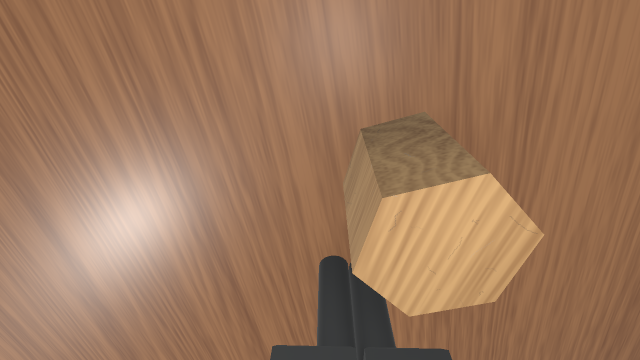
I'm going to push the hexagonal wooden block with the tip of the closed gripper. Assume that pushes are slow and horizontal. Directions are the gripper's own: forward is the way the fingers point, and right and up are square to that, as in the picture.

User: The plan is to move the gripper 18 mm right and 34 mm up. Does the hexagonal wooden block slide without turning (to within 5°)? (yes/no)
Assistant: no
